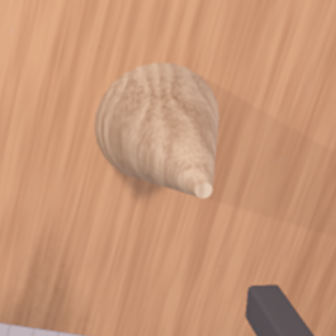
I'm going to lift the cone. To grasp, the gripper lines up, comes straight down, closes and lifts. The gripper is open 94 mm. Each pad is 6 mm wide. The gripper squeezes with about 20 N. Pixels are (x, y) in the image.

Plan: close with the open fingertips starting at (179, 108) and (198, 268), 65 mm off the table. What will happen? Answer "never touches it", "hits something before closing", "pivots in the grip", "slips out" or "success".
success
